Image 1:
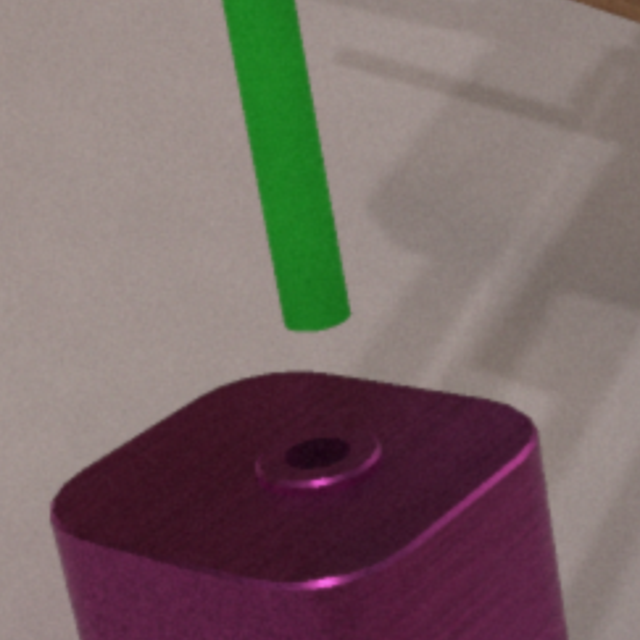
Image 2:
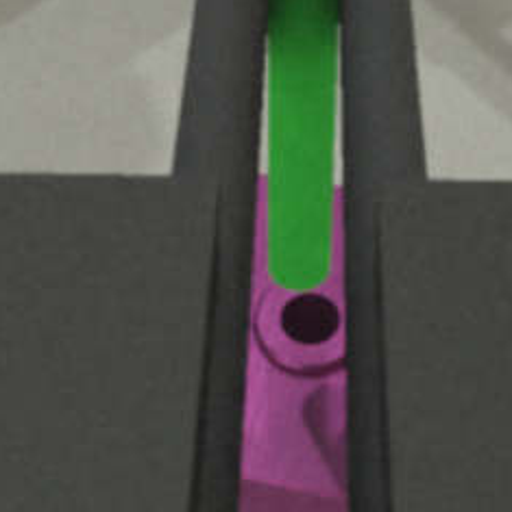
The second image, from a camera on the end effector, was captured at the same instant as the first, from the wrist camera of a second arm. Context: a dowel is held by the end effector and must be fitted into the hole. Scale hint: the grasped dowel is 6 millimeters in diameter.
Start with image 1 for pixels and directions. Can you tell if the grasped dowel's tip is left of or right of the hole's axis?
right
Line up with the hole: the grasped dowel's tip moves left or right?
left
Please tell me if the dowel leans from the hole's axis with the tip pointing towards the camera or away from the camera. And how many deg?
0°
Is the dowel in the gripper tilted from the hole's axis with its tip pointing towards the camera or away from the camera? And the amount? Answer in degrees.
0°
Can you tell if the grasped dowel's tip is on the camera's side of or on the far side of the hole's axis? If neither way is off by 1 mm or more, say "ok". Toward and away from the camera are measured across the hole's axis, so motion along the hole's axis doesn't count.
far side
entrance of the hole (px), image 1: (317, 453)
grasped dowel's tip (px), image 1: (317, 318)
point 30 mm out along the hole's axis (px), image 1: (257, 137)
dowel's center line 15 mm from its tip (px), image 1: (287, 158)
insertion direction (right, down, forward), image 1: [0.19, 0.93, 0.31]
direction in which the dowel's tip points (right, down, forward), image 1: [0.19, 0.93, 0.31]
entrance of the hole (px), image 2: (310, 318)
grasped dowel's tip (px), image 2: (299, 264)
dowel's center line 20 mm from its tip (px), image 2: (301, 128)
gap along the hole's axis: 12.2 mm
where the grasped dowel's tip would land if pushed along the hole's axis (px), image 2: (297, 338)
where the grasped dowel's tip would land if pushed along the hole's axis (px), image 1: (340, 442)
